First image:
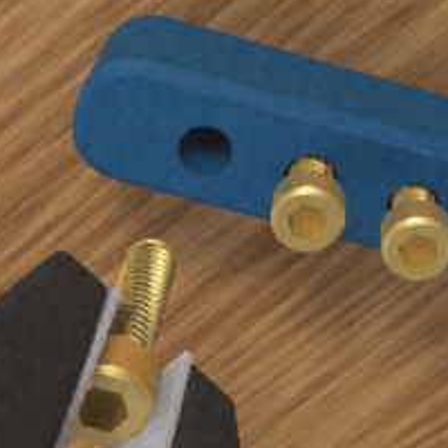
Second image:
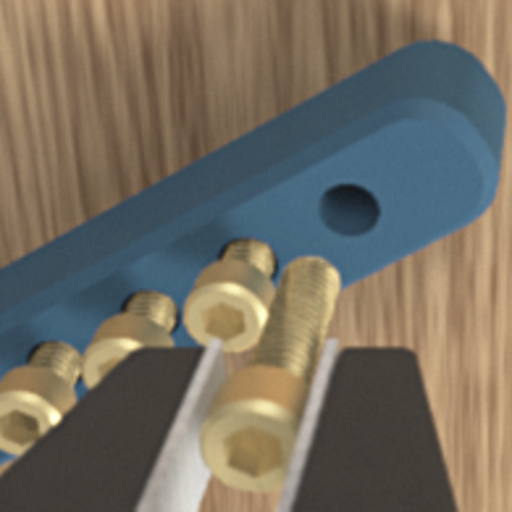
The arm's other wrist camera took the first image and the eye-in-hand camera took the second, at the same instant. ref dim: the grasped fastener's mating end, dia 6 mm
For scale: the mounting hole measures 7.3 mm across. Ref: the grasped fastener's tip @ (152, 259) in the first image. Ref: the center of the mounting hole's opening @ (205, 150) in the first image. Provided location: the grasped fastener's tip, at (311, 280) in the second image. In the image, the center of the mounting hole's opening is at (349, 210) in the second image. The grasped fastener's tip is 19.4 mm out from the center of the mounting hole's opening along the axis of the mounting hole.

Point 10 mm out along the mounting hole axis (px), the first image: (194, 191)
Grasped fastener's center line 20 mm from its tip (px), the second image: (262, 424)
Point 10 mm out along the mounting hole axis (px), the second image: (332, 263)
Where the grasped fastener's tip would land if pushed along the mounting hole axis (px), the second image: (347, 173)
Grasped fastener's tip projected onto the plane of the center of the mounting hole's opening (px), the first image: (177, 172)

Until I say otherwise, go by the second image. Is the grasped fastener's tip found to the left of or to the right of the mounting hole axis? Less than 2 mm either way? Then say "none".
none

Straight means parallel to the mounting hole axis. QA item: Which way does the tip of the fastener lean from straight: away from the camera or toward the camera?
The tip leans 2° away from the camera.

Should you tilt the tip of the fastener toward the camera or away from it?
toward

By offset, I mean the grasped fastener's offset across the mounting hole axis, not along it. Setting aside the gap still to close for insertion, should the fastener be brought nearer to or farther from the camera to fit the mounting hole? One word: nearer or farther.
farther

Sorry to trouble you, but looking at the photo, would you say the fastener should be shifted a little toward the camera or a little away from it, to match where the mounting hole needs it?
away
